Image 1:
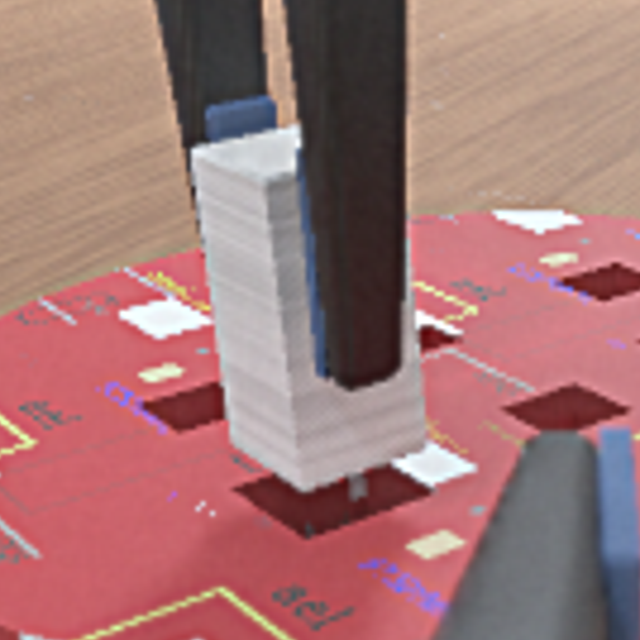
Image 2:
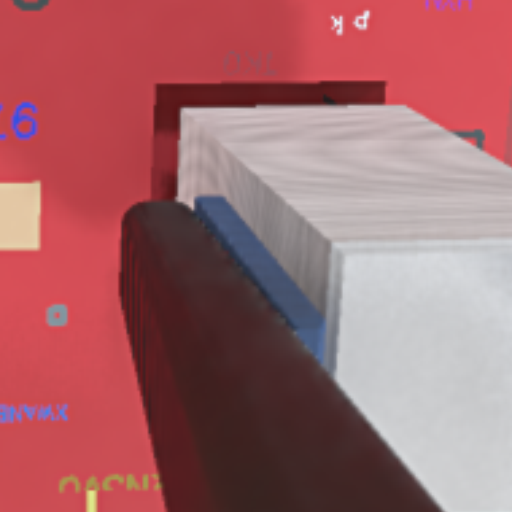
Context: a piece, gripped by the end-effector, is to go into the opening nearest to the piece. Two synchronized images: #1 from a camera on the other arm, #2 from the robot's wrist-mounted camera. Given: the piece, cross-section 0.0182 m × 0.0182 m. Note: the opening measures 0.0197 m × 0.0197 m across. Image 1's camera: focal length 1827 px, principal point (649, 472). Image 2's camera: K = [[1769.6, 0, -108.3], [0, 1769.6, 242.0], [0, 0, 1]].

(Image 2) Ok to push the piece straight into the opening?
Yes. It's lined up and straight, so guide it straight in.
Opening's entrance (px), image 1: (334, 490)
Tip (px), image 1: (330, 450)
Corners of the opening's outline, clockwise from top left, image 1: (229, 488), (360, 444), (440, 491), (306, 540)
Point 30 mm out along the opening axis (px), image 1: (308, 269)
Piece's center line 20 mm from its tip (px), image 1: (312, 303)
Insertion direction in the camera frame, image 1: [0.03, 0.90, 0.43]
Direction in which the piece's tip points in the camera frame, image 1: [0.03, 0.90, 0.43]
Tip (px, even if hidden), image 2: (283, 213)
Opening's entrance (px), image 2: (264, 196)
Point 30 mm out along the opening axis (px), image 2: (384, 306)
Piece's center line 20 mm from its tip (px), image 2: (364, 287)
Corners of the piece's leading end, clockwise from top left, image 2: (187, 114), (392, 111), (376, 309), (177, 313)
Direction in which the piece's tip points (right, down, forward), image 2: [-0.08, -0.28, 0.96]
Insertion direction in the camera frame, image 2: [-0.08, -0.28, 0.96]
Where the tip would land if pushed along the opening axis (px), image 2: (264, 196)
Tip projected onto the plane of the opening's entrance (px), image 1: (334, 490)
